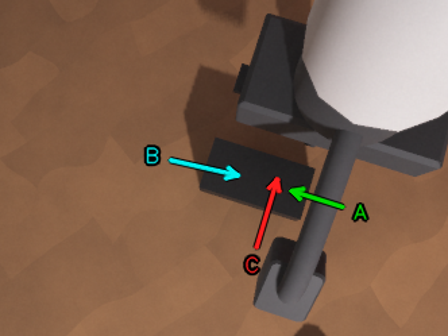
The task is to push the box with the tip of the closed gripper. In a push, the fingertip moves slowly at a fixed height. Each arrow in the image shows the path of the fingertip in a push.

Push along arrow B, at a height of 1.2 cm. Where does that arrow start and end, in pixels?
From [170, 160] to [237, 175]

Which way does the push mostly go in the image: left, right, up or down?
right

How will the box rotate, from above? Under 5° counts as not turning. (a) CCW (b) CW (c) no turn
c
